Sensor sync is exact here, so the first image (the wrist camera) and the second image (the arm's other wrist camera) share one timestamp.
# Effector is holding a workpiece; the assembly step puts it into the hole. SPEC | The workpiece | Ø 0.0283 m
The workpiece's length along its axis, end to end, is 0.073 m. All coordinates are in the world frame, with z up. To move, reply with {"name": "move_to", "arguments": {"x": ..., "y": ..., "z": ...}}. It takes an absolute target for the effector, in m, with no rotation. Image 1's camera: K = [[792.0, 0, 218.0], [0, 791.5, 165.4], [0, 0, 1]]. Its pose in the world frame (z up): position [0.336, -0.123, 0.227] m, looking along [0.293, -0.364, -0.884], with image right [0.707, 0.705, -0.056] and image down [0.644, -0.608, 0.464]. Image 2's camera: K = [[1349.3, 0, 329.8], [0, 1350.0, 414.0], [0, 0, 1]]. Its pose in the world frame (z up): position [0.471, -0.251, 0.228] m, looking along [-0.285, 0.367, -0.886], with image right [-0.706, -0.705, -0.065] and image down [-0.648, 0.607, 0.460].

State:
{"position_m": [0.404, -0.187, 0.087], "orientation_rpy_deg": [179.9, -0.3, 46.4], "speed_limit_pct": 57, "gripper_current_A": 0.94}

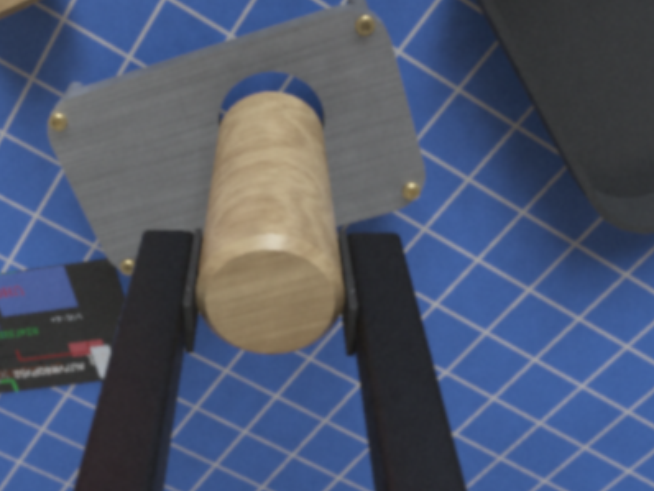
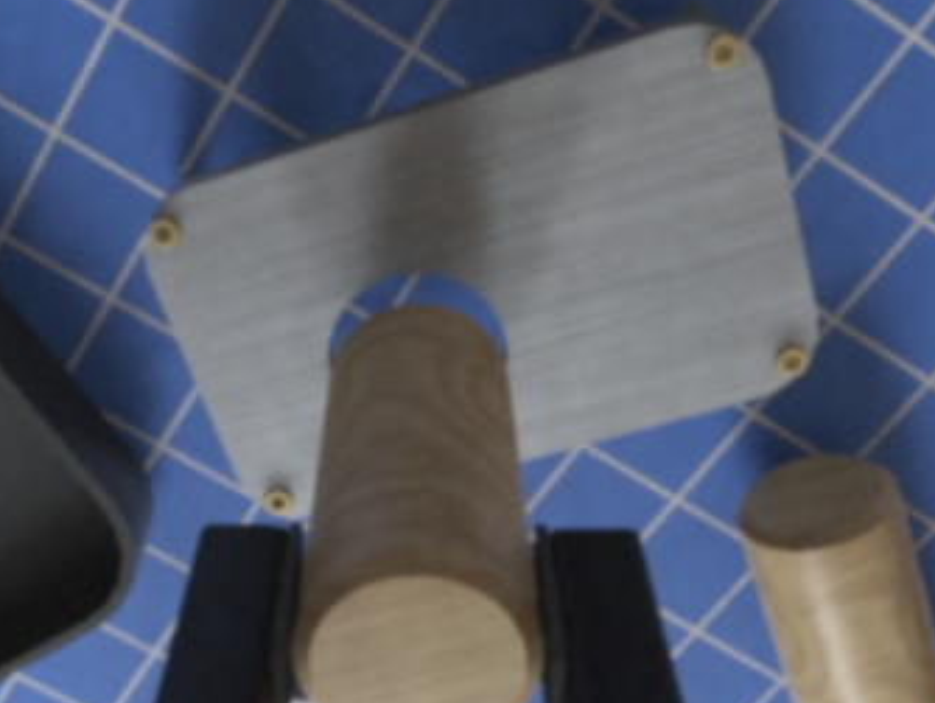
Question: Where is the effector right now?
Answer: [0.404, -0.187, 0.087]

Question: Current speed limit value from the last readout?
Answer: 57%

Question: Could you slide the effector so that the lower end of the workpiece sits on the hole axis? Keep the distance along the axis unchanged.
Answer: {"name": "move_to", "arguments": {"x": 0.404, "y": -0.187, "z": 0.087}}
